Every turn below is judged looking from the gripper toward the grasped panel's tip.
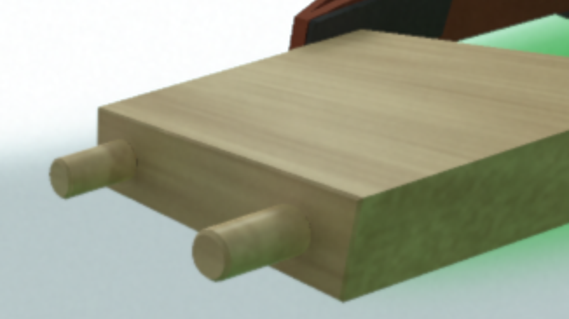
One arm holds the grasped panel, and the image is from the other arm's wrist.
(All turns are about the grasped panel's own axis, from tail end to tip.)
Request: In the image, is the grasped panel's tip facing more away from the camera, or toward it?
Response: Toward
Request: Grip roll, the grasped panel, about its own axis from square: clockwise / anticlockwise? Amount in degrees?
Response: 7 degrees clockwise
